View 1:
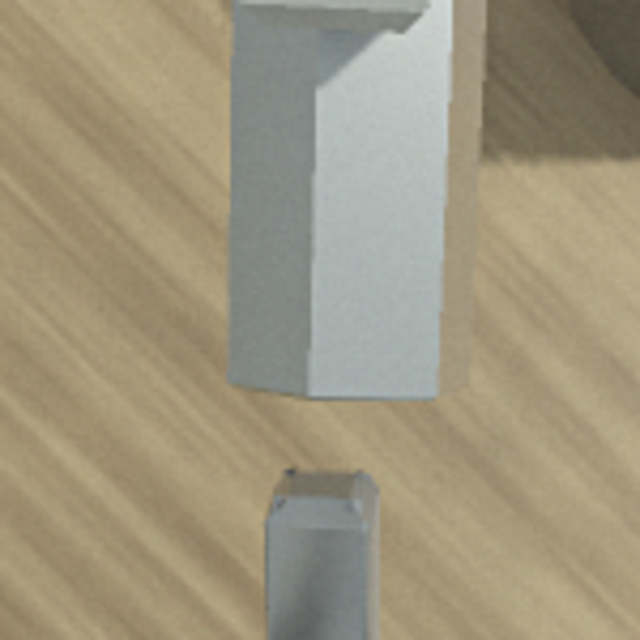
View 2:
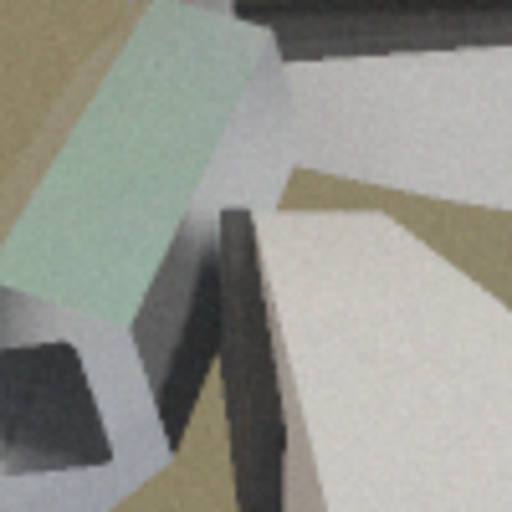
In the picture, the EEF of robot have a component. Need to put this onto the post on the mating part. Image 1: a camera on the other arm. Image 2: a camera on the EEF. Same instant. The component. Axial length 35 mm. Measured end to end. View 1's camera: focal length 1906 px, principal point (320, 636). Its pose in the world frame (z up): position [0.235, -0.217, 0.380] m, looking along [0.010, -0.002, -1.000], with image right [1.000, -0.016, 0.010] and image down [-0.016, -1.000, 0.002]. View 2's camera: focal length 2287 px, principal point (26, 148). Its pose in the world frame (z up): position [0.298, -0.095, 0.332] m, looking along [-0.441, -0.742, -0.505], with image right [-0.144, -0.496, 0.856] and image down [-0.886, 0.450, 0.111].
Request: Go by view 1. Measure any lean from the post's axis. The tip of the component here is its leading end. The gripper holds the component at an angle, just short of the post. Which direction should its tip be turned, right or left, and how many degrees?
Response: Right, 2 degrees
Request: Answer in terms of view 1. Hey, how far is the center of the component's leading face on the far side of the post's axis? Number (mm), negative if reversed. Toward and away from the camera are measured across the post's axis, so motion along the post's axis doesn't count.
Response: 0
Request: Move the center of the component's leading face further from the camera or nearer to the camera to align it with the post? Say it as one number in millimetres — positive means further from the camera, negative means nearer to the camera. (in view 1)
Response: 0
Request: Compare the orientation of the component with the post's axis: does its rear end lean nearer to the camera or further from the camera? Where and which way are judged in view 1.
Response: Further
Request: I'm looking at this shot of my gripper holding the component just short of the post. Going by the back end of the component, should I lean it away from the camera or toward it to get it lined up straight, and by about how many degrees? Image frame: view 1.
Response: Toward the camera, 15°
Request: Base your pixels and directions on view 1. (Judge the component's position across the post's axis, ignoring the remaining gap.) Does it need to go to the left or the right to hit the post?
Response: left
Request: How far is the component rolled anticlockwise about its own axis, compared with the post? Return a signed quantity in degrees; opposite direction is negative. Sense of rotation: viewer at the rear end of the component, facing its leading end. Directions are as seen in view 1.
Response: +18
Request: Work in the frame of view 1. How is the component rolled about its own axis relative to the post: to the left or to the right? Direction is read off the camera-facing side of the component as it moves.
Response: Right
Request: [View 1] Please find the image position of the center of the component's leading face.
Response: (349, 387)
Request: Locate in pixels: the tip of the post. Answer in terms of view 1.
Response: (322, 484)
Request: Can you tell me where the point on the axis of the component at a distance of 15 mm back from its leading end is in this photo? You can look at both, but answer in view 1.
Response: (357, 116)
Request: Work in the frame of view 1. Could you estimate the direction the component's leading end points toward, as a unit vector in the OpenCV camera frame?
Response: [-0.03, 0.97, 0.25]
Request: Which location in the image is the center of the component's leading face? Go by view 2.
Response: (191, 100)
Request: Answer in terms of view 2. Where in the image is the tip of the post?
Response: (187, 82)
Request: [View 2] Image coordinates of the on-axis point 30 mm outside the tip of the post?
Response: (214, 330)
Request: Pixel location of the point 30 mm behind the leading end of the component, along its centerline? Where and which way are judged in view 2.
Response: (58, 354)
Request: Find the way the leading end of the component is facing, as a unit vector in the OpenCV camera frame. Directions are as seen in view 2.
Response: [0.28, -0.43, 0.86]
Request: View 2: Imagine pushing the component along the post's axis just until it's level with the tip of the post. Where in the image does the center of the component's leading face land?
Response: (186, 58)
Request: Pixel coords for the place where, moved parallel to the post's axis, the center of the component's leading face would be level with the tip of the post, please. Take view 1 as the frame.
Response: (349, 485)
